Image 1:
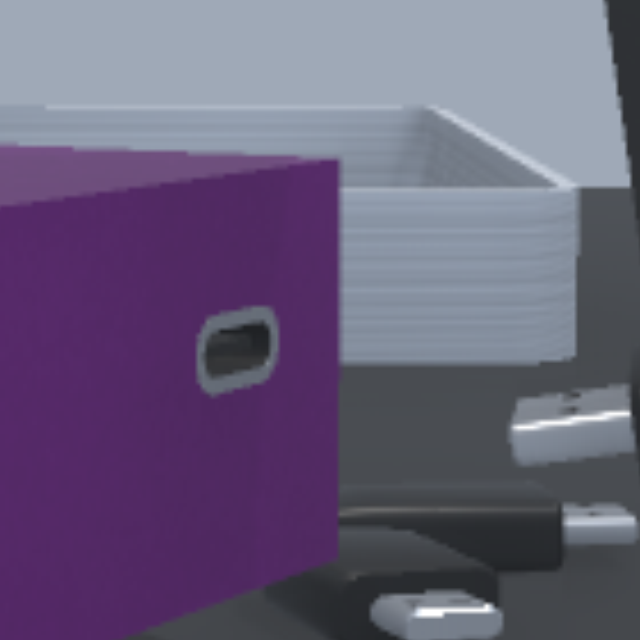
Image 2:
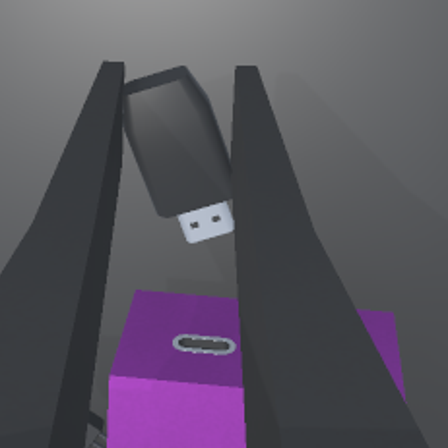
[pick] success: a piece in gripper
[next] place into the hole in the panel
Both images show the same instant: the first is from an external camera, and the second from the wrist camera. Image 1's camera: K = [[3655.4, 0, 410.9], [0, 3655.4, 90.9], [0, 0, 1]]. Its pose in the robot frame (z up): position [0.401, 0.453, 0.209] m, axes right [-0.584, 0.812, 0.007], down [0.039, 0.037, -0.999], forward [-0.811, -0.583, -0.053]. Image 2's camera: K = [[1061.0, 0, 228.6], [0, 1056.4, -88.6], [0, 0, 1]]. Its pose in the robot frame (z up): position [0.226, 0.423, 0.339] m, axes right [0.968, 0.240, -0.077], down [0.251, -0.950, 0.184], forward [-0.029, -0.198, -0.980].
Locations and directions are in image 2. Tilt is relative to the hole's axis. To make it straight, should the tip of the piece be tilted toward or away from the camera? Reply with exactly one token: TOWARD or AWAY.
TOWARD

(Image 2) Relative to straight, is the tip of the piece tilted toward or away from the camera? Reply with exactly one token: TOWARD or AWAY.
AWAY

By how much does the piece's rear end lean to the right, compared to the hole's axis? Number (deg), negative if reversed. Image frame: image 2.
-20.0

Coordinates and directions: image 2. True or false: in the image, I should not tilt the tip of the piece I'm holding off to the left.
False

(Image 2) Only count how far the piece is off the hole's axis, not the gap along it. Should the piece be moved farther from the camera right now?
No

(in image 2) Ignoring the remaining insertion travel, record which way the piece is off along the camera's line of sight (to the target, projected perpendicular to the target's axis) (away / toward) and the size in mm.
Away, 3.7 mm

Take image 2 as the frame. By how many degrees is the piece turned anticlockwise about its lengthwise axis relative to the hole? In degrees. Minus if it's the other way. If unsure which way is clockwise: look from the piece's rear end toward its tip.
6.3

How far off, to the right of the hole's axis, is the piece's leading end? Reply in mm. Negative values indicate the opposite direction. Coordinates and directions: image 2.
0.3
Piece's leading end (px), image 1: [515, 433]
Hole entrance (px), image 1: [237, 349]
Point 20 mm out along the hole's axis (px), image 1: [553, 370]
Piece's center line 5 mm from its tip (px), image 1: [602, 421]
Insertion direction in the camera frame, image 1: [-0.91, -0.03, 0.42]
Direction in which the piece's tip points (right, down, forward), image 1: [-0.99, 0.14, 0.09]
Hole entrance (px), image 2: [204, 344]
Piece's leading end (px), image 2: [211, 234]
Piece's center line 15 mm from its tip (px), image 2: [183, 157]
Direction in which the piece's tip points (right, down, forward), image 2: [0.30, 0.91, 0.30]
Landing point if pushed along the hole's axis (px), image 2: [206, 331]
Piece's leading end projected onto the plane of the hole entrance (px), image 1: [237, 412]
